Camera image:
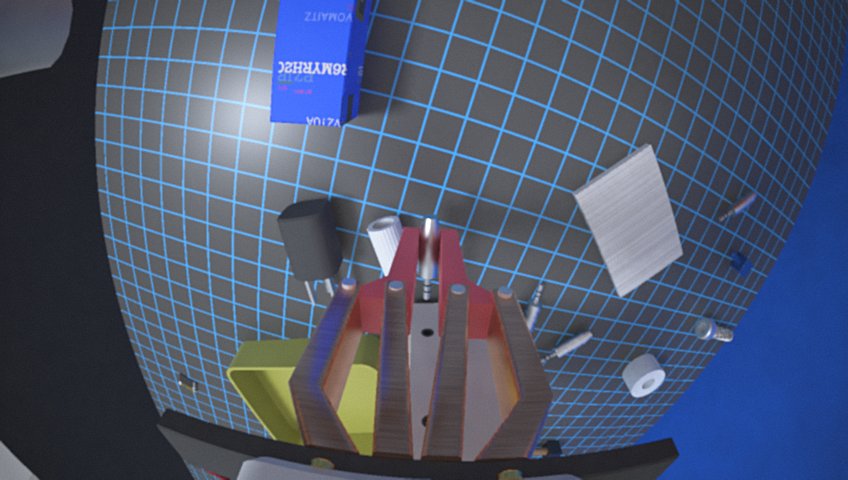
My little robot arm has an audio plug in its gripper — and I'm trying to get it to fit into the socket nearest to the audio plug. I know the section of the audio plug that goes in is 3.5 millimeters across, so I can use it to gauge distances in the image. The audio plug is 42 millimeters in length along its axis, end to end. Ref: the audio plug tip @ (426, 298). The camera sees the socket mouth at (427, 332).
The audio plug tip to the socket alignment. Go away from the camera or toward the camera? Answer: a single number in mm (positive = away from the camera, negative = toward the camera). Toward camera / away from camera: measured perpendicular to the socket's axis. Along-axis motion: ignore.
+4.0
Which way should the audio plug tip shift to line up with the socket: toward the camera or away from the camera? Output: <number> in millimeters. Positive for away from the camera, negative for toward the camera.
+4.0
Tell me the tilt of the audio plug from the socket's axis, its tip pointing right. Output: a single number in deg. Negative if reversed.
-2
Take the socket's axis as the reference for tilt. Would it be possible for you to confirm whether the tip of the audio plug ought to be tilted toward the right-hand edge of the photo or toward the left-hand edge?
It ought to be tilted toward the right-hand edge.
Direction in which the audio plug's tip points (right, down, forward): [-0.04, 0.89, 0.45]
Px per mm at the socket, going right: 1.9
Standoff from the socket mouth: 25.9 mm
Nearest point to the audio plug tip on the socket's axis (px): (427, 293)
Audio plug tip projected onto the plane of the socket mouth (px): (426, 337)
